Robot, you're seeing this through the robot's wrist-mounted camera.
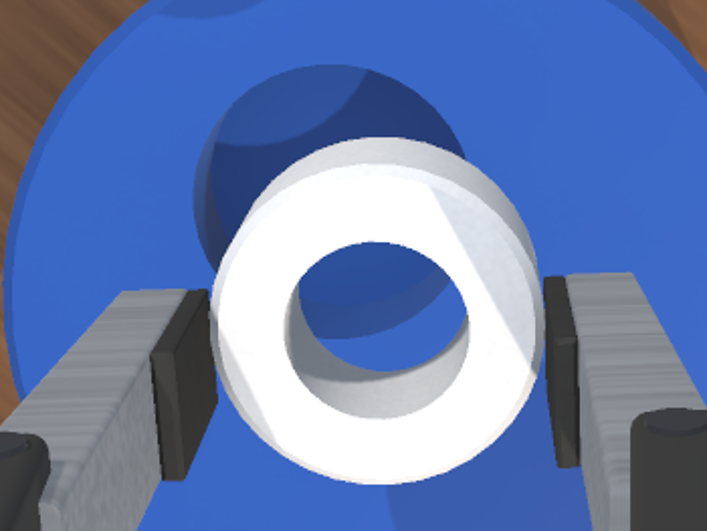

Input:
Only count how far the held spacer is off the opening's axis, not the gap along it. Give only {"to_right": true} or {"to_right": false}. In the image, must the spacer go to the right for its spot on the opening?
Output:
{"to_right": false}

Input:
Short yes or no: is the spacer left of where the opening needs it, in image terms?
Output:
No

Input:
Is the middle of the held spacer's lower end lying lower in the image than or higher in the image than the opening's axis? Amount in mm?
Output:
Lower, 3 mm

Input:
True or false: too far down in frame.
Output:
True

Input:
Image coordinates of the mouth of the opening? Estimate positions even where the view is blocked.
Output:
(333, 205)

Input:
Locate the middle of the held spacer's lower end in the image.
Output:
(384, 290)

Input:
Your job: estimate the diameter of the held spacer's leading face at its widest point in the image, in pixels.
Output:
310 px

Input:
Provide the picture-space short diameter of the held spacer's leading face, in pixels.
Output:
296 px

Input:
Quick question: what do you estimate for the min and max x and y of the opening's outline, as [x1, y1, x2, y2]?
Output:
[193, 64, 474, 339]

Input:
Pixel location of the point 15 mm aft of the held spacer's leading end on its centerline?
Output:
(376, 331)

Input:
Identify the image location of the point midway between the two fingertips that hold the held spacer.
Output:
(379, 339)

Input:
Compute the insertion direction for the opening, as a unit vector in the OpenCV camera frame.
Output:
[0.01, -0.29, 0.96]

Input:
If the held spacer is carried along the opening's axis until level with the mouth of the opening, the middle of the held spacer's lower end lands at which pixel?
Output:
(395, 227)

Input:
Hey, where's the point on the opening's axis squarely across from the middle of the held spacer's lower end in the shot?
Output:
(312, 264)

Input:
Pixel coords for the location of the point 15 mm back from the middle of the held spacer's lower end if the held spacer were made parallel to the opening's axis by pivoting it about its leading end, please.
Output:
(376, 331)
